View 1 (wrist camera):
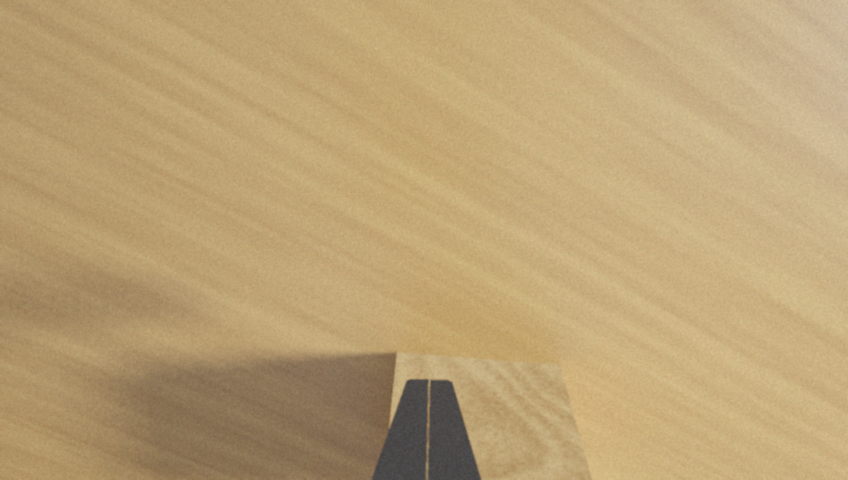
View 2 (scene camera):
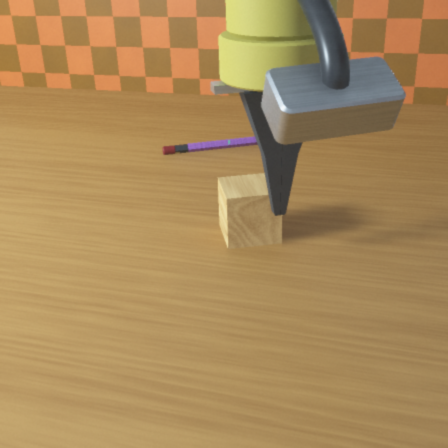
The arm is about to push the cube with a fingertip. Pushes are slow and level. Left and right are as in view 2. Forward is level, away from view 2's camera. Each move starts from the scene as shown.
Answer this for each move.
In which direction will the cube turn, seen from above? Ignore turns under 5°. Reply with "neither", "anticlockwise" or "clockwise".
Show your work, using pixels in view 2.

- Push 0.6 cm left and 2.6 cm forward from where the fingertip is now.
Center of mass: (249, 209)
Path: (278, 213) to (267, 198)
Looking along the push, its line passes 1.1 cm right of the center of mass.
Pushing on the right turns it counterclockwise.
Answer: anticlockwise

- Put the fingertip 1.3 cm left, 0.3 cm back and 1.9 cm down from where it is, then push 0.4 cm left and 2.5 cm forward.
Center of mass: (249, 209)
Path: (260, 240) to (253, 225)
The line of the push goes through the center of mass.
That leaves almost no lever to turn it.
Answer: neither

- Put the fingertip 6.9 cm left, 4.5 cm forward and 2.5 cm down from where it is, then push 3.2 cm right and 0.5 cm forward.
Center of mass: (249, 209)
Path: (186, 220) to (227, 216)
Looking along the push, its line passes 1.8 cm left of the center of mass.
Pushing on the left turns it clockwise.
Answer: clockwise
